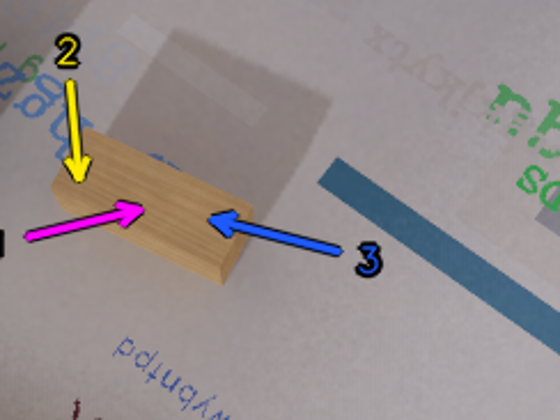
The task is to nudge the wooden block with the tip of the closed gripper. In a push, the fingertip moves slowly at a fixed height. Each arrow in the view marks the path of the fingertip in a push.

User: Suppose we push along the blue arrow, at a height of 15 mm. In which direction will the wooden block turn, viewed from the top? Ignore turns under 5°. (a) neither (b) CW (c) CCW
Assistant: a
